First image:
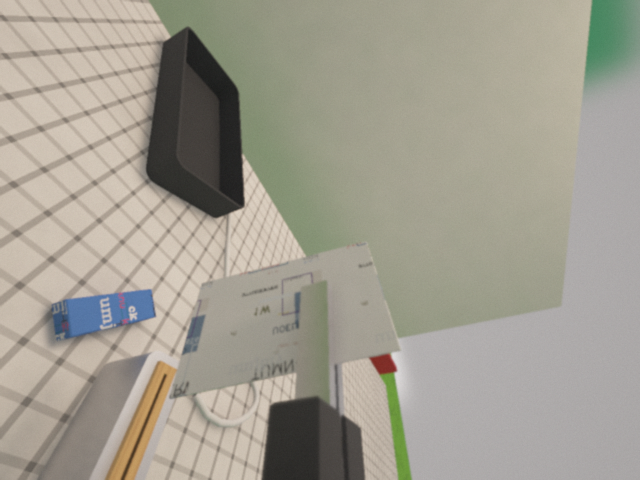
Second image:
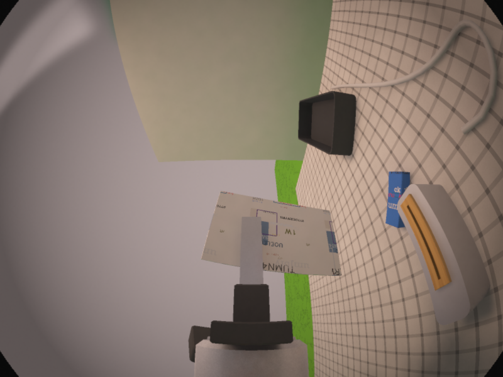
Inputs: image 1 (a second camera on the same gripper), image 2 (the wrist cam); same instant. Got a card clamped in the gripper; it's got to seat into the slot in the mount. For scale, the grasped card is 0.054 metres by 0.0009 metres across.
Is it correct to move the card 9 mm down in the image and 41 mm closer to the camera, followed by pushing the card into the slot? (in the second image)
No. Tilt the card's tail end 9° down in the image and 6° farther from the camera, pivoting on its leading end. Then make that move, and guide it straight in.
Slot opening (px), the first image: [142, 431]
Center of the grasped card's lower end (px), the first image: [188, 331]
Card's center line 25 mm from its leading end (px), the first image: [241, 319]
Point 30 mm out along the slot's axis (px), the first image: [189, 425]
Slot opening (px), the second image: [424, 239]
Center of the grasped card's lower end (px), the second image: [335, 240]
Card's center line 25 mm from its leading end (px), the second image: [303, 236]
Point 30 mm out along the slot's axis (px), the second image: [393, 247]
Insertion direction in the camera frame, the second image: [1.00, 0.00, 0.00]
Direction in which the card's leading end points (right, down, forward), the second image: [0.98, 0.18, 0.04]
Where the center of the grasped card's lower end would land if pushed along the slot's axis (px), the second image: [385, 234]
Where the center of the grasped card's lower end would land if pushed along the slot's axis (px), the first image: [113, 351]
